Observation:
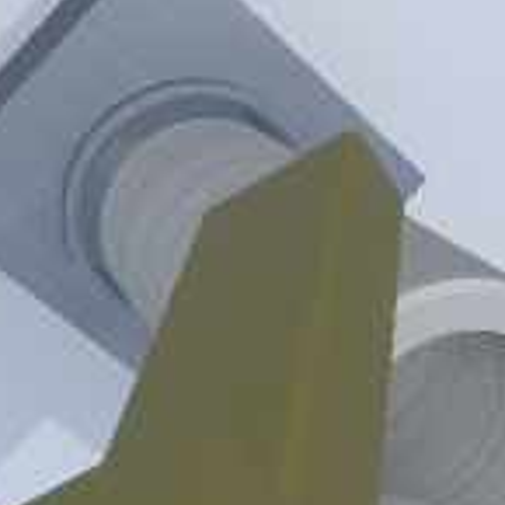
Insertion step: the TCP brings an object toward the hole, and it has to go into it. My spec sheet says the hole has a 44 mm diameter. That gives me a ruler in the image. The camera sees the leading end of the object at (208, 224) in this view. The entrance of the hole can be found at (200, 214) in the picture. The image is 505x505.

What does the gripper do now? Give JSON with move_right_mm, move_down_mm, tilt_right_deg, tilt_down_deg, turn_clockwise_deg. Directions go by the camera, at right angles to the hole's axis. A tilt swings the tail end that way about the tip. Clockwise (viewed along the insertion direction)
{"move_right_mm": 1.0, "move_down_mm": 0.5, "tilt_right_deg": 0, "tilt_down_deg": 0, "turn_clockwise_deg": 0}
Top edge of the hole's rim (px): (194, 101)
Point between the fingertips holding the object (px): (417, 376)
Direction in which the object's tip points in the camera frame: [-0.39, -0.25, 0.88]
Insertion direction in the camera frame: [-0.39, -0.25, 0.88]
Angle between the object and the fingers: 25°
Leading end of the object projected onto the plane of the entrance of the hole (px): (195, 212)
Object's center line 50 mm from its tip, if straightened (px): (285, 294)
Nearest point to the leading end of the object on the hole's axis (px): (213, 226)
